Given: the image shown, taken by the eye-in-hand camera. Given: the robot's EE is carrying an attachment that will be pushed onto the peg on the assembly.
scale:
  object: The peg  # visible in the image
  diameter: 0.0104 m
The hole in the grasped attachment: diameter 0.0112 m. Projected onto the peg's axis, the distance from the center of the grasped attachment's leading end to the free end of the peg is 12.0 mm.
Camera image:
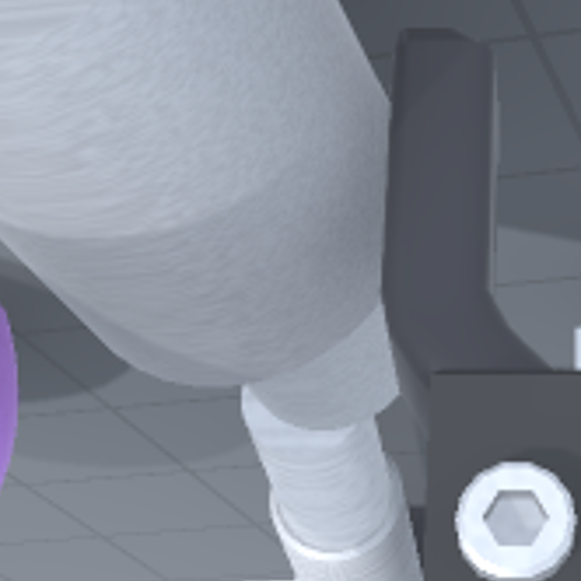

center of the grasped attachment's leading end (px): (334, 342)
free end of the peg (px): (304, 395)
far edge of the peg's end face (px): (288, 340)
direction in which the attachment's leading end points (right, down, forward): [0.17, 0.50, 0.85]
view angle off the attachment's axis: 27 degrees
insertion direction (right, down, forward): [0.00, 0.51, 0.86]
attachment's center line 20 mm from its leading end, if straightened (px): (304, 229)
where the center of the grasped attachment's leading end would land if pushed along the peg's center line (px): (348, 398)
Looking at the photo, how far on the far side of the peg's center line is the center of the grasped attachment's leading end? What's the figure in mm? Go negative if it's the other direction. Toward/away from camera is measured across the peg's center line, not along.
-1
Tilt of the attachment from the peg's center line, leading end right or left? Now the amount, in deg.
9 degrees right
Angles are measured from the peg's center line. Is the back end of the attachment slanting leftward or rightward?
It slants leftward.
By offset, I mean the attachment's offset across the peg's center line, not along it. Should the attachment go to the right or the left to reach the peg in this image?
The left
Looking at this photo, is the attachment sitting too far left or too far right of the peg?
It's sitting too far right.
